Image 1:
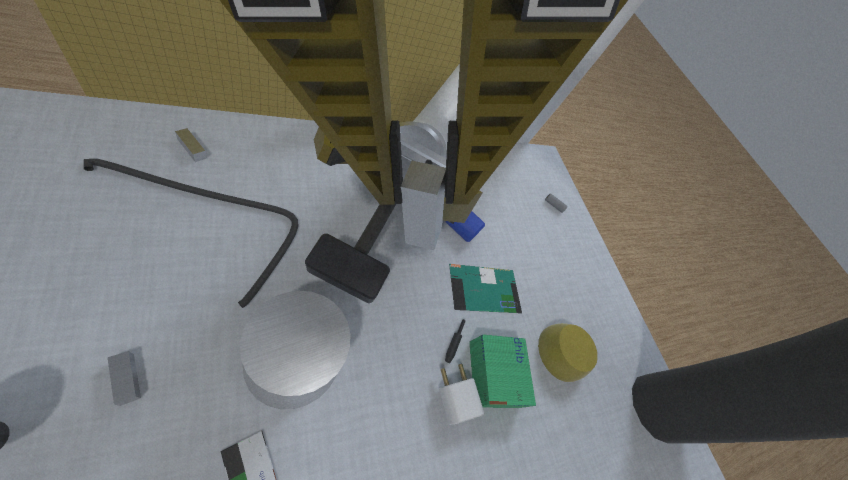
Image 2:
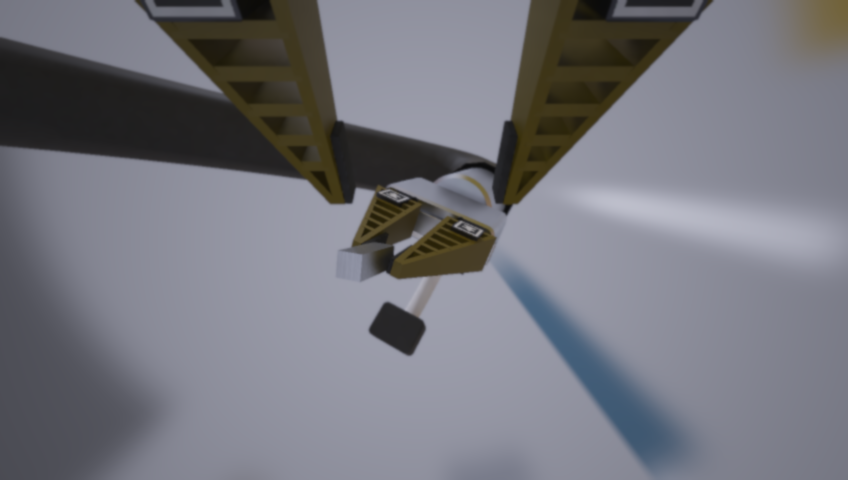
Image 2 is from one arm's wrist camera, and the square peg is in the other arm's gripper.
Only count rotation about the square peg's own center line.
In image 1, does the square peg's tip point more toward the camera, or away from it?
Away

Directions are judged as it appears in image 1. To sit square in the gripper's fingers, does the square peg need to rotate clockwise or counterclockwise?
Counterclockwise
